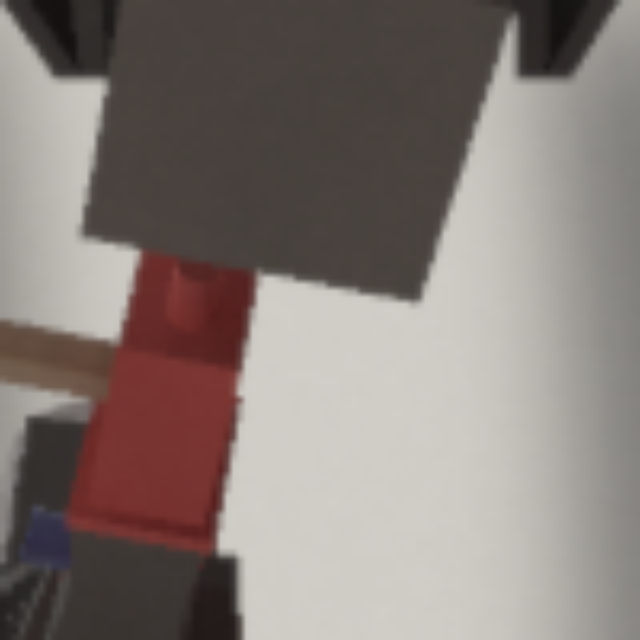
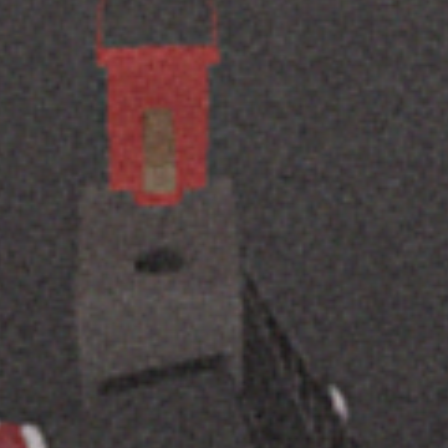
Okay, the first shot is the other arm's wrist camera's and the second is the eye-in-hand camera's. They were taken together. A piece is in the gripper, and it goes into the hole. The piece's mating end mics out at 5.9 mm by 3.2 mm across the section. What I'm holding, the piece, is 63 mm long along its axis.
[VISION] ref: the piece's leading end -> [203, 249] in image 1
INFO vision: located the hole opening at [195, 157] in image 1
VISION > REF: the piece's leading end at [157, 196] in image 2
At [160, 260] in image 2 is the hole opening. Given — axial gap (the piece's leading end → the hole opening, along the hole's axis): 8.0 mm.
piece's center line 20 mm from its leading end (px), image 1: [162, 434]
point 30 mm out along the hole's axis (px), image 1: [131, 454]
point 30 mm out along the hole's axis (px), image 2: [150, 47]
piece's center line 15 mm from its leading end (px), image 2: [157, 89]
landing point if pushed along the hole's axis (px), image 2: [160, 248]
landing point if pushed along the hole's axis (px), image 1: [223, 163]
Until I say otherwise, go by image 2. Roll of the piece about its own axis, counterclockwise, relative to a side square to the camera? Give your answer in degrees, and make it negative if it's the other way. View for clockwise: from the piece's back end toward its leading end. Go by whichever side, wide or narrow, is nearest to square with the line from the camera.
1
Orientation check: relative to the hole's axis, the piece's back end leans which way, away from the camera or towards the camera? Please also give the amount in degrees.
0°
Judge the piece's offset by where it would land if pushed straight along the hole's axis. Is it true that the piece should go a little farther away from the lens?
No
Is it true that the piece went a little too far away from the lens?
Yes
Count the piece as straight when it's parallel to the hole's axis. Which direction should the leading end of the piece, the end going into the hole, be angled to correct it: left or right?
right
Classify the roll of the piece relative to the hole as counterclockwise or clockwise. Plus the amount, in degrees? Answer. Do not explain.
0°
